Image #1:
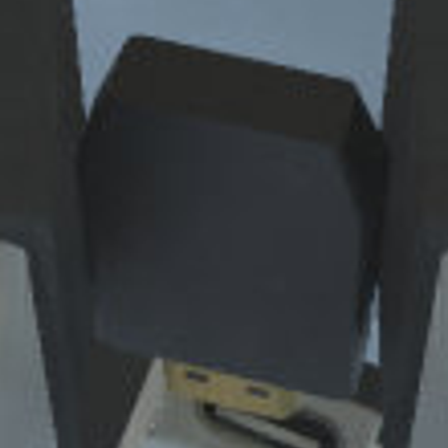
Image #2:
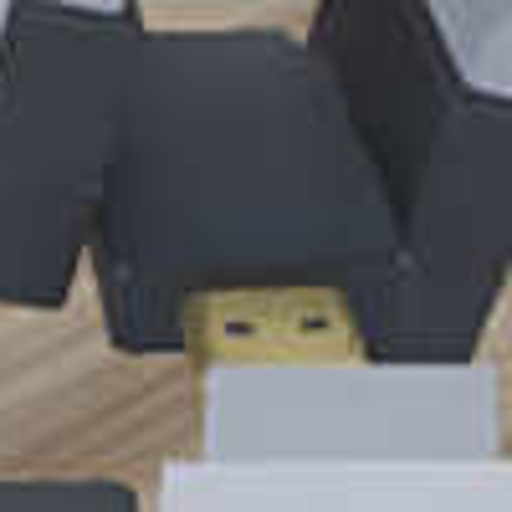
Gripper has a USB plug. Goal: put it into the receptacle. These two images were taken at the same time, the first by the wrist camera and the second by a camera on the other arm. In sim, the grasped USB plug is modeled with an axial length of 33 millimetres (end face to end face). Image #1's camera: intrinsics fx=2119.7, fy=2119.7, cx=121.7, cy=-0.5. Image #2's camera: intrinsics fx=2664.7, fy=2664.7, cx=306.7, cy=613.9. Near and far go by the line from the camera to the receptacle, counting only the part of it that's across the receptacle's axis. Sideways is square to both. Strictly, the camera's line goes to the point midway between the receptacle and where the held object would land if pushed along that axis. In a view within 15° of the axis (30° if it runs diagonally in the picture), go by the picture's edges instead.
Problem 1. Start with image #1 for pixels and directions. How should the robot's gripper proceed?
Tilt the USB plug's rear end 11° right, pivoting on its tip. Roll it 5° clockwise, as seen from its rear end. Shift the USB plug 0.0029 m right. Then slide it straight in.

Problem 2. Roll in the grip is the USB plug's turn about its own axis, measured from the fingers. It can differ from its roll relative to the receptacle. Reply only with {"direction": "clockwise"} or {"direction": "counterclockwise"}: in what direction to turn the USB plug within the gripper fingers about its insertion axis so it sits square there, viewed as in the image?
{"direction": "counterclockwise"}

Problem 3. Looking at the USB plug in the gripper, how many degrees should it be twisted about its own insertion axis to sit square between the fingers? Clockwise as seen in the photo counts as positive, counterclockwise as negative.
-14°
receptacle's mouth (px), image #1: (269, 424)
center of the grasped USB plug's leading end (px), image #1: (232, 389)
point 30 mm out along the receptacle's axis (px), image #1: (381, 230)
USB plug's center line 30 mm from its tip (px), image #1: (232, 122)
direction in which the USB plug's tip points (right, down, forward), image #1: [0.04, 0.58, 0.82]
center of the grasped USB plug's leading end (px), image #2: (287, 388)
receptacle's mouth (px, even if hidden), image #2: (351, 422)
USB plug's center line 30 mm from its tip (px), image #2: (194, 85)
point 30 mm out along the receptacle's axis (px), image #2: (348, 85)
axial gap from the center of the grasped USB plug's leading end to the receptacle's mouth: 0.0028 m
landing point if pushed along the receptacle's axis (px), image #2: (287, 424)
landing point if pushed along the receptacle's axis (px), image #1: (224, 404)
